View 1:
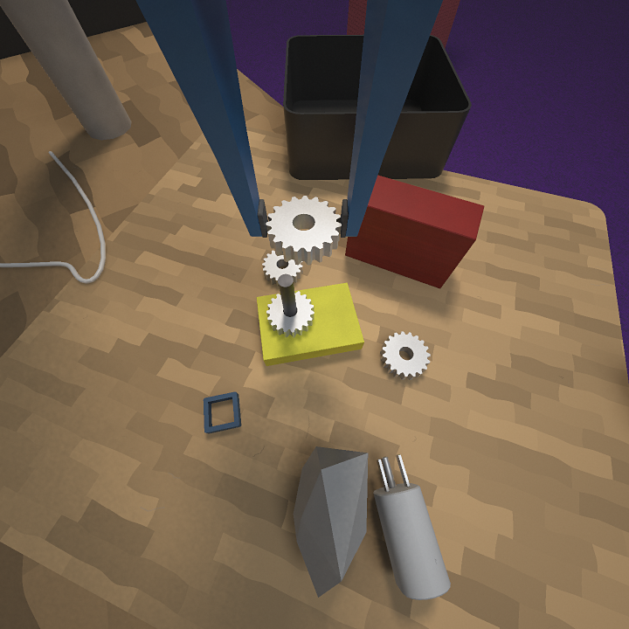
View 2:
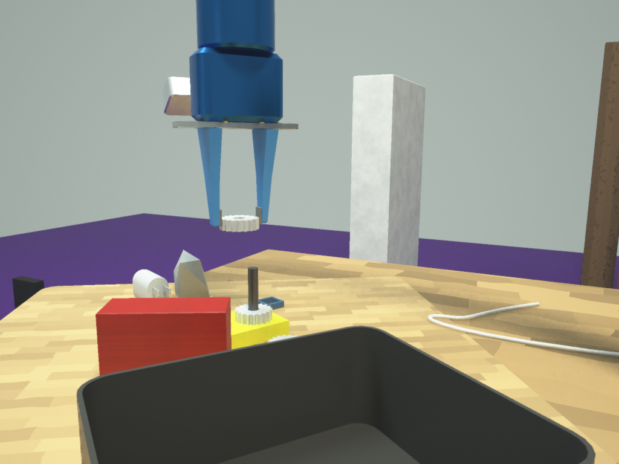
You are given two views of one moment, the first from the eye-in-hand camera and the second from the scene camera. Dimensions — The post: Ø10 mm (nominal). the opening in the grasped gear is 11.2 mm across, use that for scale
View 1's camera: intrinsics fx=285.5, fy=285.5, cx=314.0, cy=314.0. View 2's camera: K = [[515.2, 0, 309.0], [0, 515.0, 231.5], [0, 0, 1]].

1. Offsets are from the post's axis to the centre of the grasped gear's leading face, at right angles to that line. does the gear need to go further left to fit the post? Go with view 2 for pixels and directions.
no
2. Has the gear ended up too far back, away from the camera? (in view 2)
No
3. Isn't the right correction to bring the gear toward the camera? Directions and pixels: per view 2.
No
